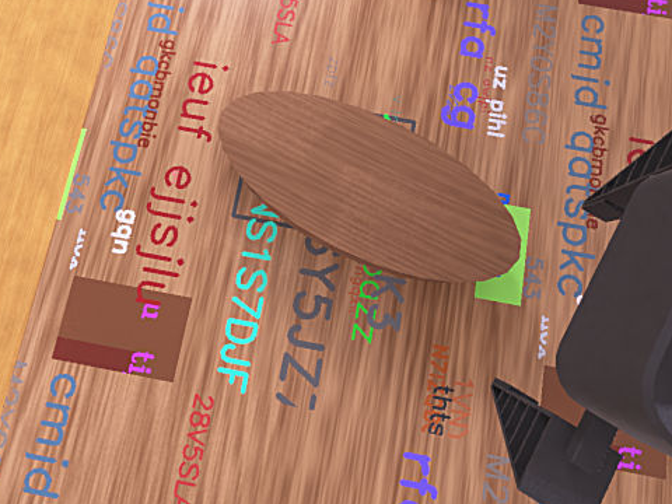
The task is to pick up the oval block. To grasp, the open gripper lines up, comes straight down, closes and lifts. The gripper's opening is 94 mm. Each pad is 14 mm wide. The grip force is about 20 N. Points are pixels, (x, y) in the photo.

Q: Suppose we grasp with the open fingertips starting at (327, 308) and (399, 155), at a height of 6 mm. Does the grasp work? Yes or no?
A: No
